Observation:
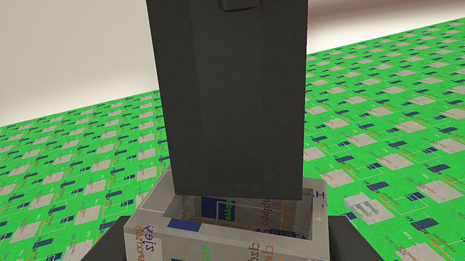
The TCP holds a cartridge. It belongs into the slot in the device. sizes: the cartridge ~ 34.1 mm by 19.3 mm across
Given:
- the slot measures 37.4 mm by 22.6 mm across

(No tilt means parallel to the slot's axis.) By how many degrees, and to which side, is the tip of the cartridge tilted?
5.1° to the right
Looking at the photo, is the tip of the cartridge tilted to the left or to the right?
To the right.
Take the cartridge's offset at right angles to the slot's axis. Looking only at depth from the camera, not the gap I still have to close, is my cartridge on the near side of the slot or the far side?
It's on the far side.
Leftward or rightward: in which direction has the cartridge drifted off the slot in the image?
Leftward
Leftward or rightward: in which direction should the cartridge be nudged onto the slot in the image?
Rightward
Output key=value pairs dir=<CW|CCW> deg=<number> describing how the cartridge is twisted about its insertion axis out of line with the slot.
dir=CCW deg=2.7
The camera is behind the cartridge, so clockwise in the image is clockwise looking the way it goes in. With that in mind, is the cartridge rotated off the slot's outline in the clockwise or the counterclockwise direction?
It's rotated off in the counterclockwise direction.
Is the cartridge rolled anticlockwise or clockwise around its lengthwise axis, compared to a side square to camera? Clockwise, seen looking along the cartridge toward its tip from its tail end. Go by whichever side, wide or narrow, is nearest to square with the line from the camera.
clockwise
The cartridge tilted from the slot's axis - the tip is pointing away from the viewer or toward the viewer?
away
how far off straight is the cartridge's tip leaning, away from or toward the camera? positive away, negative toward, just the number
+1.7°
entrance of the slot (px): [242, 201]
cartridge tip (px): [241, 178]
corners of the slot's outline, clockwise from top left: [189, 171], [313, 188], [312, 240], [162, 216]
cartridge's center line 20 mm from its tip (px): [238, 115]
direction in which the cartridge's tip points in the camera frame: [0.06, 0.90, 0.44]
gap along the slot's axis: 2.0 mm
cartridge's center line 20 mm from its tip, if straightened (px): [245, 114]
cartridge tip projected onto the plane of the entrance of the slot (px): [241, 184]
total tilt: 5.4°
